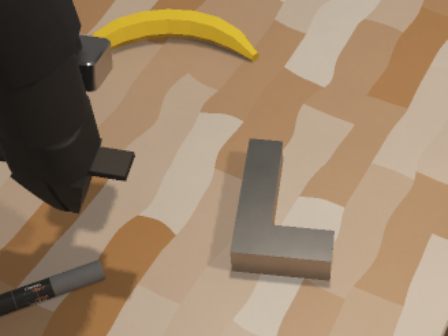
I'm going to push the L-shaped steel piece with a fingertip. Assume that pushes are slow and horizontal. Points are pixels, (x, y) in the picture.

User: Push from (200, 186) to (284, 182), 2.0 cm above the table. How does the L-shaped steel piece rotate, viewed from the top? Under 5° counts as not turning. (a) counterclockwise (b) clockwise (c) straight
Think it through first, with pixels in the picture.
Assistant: In the picture, it goes mostly right.
The center of mass is at (270, 219).
The push's line passes above the center of mass.
Pushing right, above the center of mass, turns it clockwise.
Answer: b
